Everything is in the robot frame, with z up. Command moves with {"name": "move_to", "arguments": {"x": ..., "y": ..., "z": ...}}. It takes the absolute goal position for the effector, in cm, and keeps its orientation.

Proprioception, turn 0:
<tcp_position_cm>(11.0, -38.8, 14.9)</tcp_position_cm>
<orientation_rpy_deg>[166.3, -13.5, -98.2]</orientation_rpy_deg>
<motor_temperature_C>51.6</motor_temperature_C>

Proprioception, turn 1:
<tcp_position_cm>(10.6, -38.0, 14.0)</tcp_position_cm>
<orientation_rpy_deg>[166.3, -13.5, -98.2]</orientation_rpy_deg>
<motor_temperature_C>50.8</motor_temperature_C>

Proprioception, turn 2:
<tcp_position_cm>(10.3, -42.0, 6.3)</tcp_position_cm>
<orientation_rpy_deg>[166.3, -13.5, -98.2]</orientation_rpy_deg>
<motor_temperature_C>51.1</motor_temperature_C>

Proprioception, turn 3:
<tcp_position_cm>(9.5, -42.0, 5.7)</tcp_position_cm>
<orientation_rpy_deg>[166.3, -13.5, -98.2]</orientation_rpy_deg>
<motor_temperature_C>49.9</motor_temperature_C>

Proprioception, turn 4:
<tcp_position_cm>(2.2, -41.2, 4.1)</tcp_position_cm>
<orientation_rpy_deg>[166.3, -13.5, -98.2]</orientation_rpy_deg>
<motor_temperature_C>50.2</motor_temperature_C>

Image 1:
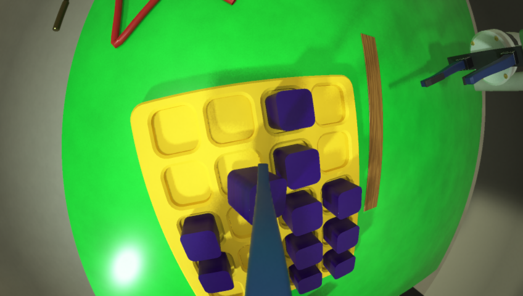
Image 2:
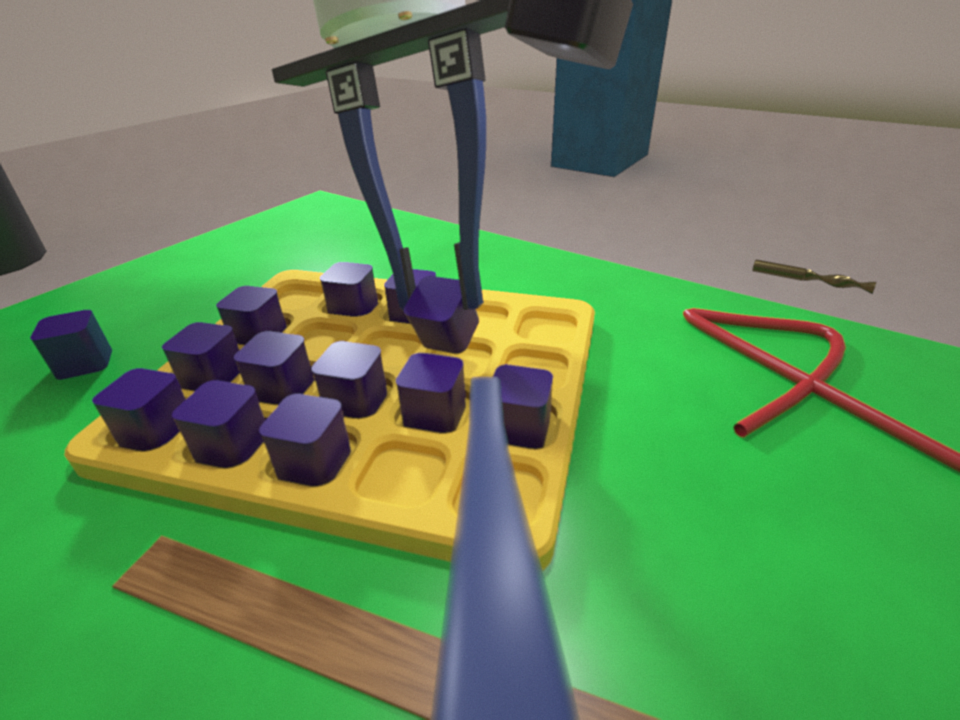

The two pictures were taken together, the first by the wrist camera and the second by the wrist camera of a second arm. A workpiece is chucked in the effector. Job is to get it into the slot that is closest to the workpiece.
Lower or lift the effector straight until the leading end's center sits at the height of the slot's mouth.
{"name": "move_to", "arguments": {"x": 2.2, "y": -41.2, "z": 2.8}}

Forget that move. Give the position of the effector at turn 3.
(9.5, -42.0, 5.7)
